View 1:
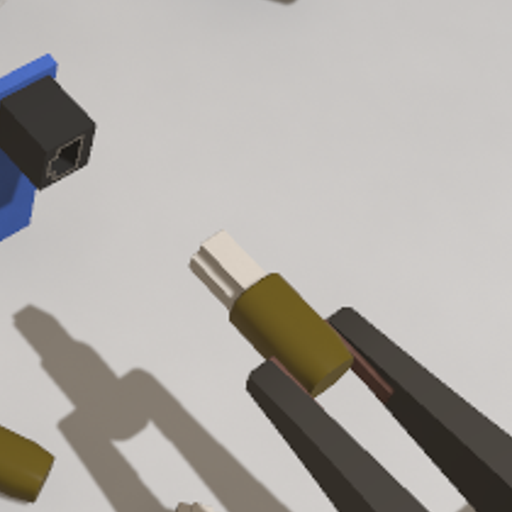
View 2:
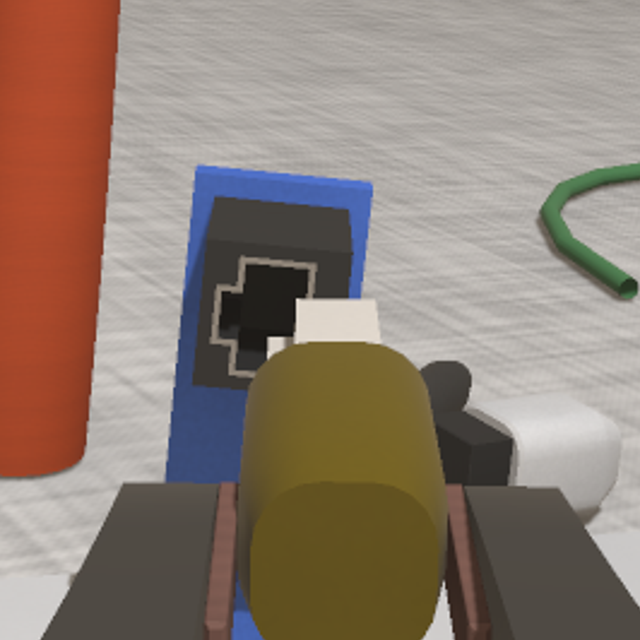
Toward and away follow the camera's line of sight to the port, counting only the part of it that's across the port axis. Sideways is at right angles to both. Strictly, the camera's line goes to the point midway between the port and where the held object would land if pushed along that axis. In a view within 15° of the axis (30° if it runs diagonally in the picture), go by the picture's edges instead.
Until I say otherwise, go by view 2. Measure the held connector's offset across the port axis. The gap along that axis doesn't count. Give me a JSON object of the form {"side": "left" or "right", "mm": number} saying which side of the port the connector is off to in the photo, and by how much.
{"side": "right", "mm": 5.8}
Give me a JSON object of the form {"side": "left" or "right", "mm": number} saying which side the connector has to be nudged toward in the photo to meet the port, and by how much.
{"side": "left", "mm": 5.8}
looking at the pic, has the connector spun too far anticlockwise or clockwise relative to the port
anticlockwise
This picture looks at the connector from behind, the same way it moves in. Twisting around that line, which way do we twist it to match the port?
Clockwise.
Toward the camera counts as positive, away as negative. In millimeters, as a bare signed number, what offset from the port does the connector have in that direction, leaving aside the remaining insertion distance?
9.6
